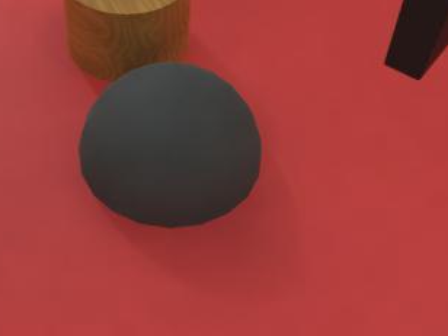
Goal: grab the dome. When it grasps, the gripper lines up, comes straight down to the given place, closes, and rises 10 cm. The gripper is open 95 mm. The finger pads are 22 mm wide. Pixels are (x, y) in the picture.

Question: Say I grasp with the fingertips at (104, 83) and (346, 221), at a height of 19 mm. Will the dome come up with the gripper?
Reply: No
